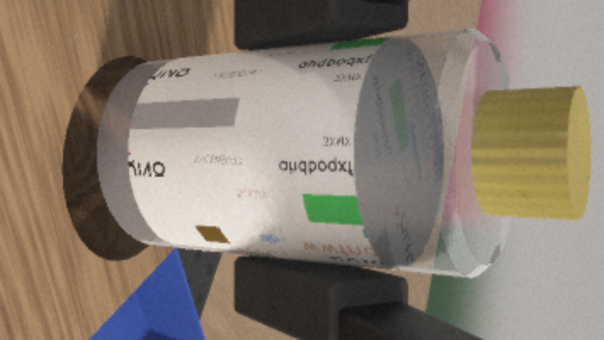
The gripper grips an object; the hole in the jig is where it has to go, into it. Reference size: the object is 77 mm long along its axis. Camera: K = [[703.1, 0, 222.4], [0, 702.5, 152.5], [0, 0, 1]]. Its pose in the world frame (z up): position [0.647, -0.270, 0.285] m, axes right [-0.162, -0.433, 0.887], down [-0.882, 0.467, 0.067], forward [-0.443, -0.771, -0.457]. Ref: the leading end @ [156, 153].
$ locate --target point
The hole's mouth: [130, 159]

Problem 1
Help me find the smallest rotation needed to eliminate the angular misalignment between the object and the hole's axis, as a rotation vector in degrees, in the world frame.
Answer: [6, -8, 0]
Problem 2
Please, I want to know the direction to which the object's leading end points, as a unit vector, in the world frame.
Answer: [-0.13, -0.11, -0.99]
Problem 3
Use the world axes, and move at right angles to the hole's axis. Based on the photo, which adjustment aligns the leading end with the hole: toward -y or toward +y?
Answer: +y
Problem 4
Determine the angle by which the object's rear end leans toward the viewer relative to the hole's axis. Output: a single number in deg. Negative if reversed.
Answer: 9
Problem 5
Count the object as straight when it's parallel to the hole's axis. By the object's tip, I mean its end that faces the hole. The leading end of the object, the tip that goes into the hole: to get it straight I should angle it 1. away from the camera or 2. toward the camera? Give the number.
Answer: 2
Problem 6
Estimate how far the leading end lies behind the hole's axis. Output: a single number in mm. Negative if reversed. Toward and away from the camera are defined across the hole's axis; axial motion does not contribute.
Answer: 3.5
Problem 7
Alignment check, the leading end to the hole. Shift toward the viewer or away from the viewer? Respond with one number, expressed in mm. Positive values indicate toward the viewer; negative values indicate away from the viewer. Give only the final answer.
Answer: 3.5
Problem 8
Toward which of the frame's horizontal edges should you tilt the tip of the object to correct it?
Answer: Toward the top edge
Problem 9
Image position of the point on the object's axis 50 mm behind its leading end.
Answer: [391, 153]
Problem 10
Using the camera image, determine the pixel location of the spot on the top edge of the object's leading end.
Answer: [159, 72]
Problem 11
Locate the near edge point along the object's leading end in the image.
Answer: [97, 148]
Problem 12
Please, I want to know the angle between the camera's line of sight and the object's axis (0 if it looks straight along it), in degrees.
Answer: 48°
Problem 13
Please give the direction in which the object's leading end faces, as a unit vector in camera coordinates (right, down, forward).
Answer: [-0.81, 0.00, 0.59]
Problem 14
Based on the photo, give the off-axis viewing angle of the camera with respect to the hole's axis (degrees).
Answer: 55°
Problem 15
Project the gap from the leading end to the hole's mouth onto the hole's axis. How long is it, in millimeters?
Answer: 3.9 mm
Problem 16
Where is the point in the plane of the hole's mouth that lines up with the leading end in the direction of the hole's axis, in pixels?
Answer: [140, 151]
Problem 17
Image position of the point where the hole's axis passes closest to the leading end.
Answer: [146, 160]
